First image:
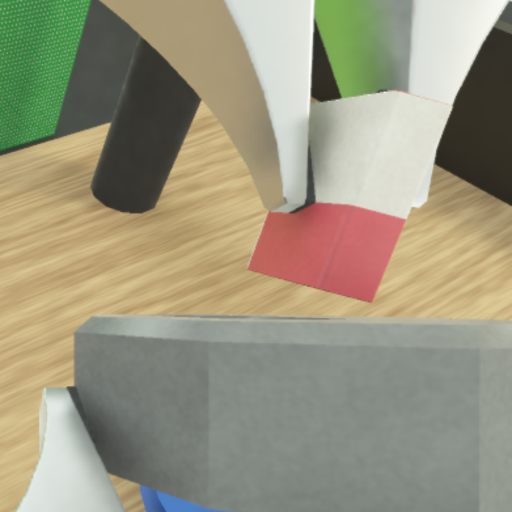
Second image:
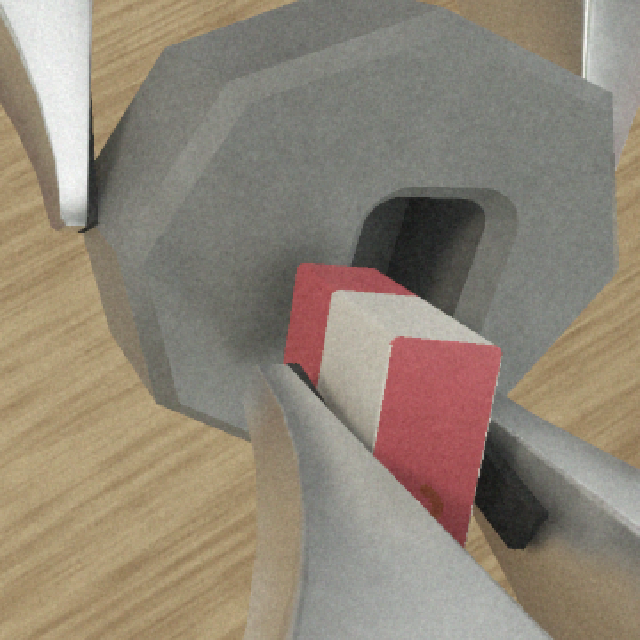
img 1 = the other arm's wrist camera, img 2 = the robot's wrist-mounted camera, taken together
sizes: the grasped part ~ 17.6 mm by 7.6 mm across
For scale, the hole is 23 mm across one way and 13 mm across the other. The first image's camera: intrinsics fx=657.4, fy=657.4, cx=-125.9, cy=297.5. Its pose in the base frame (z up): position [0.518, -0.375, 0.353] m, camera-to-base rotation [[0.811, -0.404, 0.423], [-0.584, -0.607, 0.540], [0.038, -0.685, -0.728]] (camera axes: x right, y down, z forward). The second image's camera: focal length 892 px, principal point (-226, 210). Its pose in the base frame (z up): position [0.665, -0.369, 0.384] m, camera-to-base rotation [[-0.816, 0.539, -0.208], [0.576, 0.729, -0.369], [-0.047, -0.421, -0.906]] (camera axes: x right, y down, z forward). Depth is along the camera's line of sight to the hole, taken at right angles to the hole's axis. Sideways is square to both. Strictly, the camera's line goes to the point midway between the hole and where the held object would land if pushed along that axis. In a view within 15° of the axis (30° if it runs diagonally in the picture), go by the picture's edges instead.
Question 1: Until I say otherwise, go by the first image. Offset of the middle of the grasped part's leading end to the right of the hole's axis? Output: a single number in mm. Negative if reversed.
8

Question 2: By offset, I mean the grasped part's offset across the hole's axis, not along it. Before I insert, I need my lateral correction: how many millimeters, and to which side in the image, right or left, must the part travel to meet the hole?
8 mm, left

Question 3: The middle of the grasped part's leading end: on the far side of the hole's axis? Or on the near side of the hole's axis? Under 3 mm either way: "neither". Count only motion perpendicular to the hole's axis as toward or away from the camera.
Far side

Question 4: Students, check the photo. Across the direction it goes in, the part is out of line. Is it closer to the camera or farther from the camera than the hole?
Farther

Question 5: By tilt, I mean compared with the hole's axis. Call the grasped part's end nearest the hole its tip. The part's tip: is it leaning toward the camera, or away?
away

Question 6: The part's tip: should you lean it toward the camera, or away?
toward

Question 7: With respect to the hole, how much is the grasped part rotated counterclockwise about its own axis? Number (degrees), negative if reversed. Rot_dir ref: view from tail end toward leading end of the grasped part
1

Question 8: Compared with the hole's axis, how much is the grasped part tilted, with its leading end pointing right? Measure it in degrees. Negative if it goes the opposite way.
-18

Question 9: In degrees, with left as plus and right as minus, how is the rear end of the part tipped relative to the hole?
-18°

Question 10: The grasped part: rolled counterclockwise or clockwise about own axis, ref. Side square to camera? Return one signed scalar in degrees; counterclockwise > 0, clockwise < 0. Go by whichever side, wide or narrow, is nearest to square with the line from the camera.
33
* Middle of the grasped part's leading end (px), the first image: (303, 284)
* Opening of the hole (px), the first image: (234, 316)
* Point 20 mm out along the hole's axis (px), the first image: (235, 168)
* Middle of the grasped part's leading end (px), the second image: (326, 345)
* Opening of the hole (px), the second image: (412, 302)
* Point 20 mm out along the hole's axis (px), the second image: (558, 408)
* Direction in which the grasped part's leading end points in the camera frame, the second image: [0.26, -0.18, 0.95]
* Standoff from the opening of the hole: 4 mm
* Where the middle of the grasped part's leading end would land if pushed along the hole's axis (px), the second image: (303, 324)
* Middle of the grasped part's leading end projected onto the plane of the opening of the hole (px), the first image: (303, 316)
